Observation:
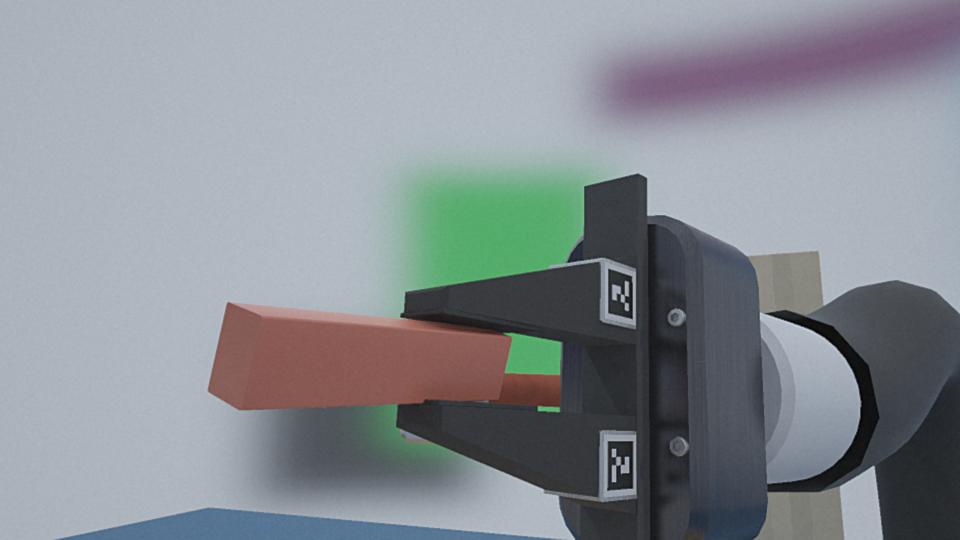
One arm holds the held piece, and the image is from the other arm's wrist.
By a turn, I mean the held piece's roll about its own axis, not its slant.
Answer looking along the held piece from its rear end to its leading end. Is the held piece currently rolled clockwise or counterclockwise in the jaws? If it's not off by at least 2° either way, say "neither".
Counterclockwise
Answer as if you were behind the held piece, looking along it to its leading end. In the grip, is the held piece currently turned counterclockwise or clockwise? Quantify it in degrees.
16° counterclockwise
